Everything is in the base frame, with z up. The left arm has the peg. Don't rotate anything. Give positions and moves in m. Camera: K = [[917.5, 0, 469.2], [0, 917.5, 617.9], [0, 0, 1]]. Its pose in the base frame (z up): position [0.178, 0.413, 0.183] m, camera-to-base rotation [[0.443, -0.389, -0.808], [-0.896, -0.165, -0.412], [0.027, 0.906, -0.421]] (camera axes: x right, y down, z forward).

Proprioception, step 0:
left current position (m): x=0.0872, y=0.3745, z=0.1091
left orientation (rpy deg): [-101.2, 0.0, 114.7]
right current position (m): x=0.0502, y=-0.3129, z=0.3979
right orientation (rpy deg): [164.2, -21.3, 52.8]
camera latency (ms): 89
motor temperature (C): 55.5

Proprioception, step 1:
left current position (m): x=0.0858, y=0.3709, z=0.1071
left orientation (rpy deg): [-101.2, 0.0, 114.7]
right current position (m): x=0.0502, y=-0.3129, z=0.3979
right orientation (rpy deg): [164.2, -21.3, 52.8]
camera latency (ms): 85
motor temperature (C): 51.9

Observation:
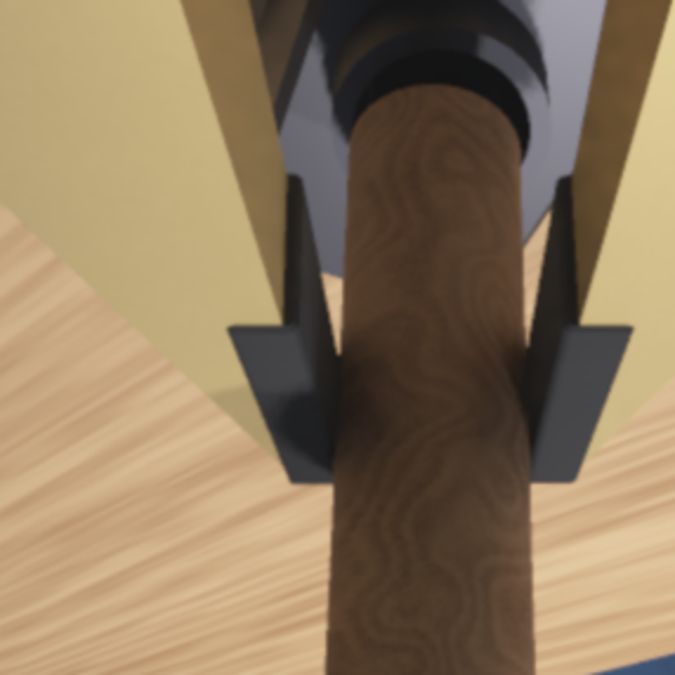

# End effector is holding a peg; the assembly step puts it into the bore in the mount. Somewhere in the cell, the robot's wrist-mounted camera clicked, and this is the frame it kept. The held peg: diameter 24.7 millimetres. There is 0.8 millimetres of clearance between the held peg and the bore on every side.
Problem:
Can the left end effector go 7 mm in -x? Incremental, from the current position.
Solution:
x=-0.0070, y=0.0000, z=0.0000
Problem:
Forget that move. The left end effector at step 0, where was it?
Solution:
x=0.0872, y=0.3745, z=0.1091
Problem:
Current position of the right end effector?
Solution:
x=0.0502, y=-0.3129, z=0.3979
